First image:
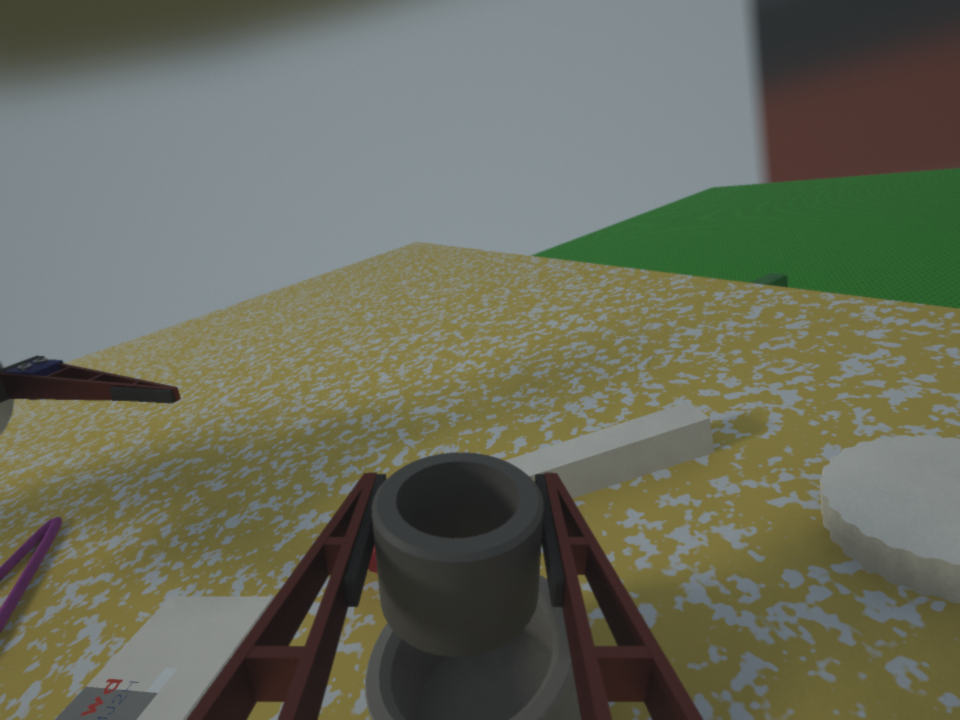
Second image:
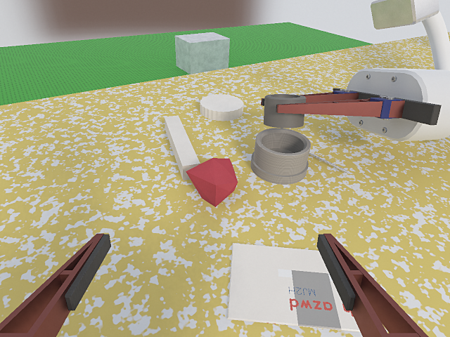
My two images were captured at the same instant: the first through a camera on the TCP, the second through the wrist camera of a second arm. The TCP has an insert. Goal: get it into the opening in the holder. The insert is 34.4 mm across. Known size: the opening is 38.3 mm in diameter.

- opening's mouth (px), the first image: (468, 644)
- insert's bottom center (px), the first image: (459, 585)
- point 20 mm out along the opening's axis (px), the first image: (441, 577)
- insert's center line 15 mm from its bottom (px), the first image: (458, 530)
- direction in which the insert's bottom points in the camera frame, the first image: [0.00, 0.93, 0.38]
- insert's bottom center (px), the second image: (283, 124)
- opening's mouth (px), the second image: (283, 140)
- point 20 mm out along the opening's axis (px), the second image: (286, 120)
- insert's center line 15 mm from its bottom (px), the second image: (284, 106)
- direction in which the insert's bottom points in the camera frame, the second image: [0.00, 0.94, 0.34]
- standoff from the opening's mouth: 15.4 mm
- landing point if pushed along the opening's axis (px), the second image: (280, 139)
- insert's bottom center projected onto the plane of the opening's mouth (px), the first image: (479, 635)

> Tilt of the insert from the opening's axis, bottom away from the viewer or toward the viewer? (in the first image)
away

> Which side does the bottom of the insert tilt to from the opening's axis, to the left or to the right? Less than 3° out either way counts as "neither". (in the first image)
left

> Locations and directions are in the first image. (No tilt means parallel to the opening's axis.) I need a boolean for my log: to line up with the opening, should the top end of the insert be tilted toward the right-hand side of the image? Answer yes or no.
no

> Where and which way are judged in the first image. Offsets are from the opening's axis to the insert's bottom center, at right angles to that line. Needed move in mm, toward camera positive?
0.6 mm

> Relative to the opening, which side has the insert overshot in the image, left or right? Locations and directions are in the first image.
Right

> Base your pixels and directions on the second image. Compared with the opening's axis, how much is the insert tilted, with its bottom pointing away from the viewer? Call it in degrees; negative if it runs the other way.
-15

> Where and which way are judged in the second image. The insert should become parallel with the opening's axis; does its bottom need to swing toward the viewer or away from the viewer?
away
